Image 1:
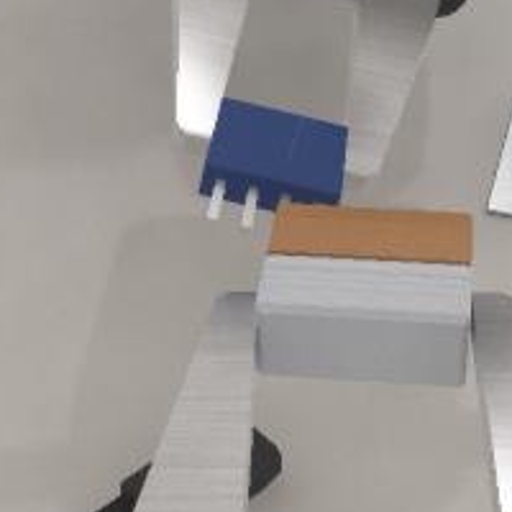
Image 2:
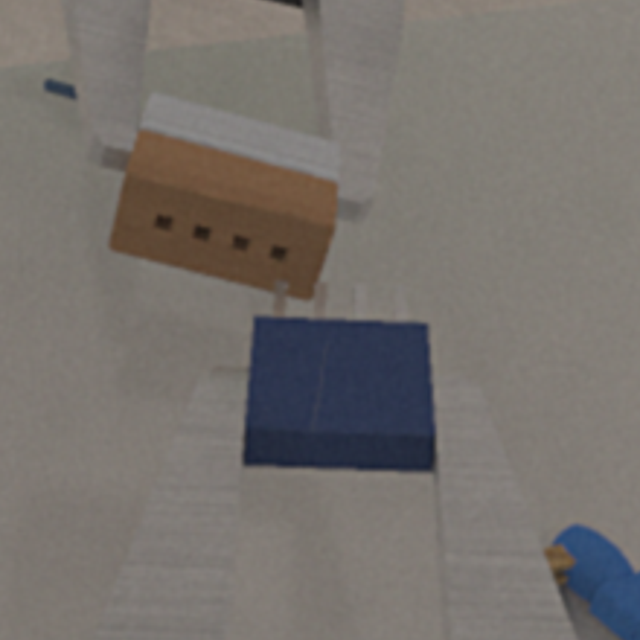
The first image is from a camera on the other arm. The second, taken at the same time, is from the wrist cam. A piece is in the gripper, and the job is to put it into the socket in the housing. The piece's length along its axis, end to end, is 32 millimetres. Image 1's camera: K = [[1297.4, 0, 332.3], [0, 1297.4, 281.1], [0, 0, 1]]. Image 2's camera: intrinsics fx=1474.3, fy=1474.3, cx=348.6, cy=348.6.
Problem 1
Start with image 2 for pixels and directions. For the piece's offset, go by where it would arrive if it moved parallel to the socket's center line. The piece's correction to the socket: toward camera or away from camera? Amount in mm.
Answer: Toward camera, 3.8 mm.
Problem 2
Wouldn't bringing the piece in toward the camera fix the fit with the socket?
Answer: Yes
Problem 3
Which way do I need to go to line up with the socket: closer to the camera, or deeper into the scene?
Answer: Closer to the camera.
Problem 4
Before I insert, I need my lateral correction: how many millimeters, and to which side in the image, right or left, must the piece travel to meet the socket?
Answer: 16.0 mm, left
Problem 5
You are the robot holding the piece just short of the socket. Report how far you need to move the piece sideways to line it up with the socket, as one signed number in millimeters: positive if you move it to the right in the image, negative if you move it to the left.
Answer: -16.0 mm
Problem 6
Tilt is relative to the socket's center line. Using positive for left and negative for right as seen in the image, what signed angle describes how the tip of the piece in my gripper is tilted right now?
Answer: 2°
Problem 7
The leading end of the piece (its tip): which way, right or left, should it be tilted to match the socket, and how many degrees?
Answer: Right, 2°
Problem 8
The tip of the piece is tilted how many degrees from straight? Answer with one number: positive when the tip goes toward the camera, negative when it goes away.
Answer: +2°
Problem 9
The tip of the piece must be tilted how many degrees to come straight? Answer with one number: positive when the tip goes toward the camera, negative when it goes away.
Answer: -2°
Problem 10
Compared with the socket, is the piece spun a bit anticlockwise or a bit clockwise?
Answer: anticlockwise
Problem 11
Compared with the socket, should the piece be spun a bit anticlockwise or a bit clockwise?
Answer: clockwise
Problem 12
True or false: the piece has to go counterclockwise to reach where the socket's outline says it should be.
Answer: False.
